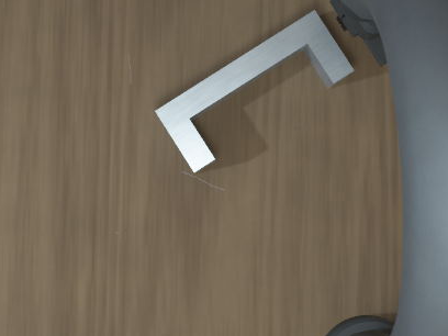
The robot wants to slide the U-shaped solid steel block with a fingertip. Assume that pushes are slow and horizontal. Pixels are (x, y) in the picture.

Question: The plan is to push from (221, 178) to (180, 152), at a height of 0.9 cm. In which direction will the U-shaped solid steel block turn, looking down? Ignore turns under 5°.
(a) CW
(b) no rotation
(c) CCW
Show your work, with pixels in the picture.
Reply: In the picture, it goes mostly left.
The center of mass is at (247, 83).
The push's line passes below the center of mass.
Pushing left, below the center of mass, turns it clockwise.
Answer: a
